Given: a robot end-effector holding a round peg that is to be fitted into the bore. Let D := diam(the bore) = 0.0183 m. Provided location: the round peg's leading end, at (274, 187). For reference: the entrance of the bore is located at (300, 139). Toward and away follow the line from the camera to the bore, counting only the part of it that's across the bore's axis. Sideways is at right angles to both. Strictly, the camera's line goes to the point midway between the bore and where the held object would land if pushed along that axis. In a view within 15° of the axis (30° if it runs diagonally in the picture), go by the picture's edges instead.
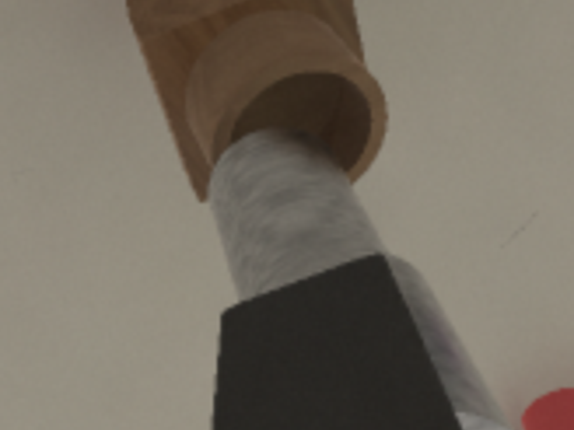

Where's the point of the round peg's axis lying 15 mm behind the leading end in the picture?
(304, 259)

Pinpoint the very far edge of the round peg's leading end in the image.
(304, 233)

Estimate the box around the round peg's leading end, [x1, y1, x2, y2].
[208, 126, 340, 243]

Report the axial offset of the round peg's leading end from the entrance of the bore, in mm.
5.5 mm

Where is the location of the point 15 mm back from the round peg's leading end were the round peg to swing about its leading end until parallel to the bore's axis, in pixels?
(321, 265)

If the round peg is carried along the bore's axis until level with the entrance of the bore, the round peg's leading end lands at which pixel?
(259, 161)

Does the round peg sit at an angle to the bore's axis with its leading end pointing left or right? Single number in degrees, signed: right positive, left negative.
4

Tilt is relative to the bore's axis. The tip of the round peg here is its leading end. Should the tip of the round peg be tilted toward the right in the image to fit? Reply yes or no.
no

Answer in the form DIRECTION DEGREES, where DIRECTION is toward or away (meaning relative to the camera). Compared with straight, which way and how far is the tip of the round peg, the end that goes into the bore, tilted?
away 7

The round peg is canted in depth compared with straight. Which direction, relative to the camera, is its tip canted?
Away from the camera

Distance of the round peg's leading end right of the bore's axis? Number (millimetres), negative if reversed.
-5.6

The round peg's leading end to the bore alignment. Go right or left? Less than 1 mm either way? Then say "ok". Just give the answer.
right
